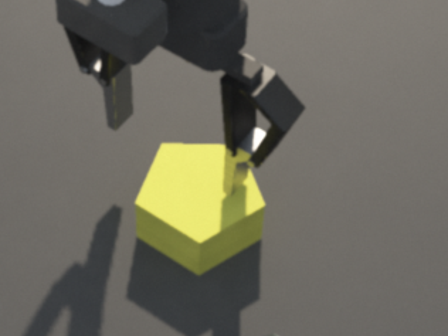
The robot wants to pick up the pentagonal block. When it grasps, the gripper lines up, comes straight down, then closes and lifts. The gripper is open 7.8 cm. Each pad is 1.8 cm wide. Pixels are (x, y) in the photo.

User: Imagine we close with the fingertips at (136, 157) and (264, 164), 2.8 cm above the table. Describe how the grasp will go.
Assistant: It's held firmly, and lifts cleanly.
